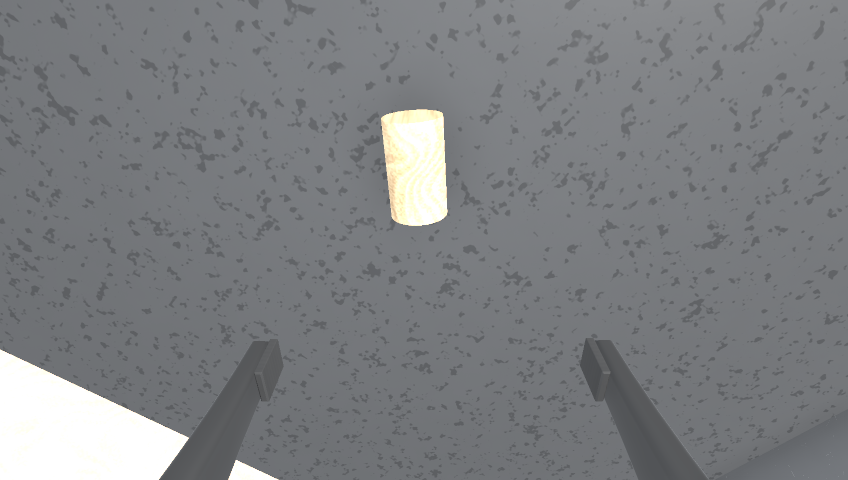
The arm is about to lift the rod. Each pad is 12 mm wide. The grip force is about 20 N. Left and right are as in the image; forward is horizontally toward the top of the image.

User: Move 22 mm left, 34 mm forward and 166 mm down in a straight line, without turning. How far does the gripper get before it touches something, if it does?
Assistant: All the way
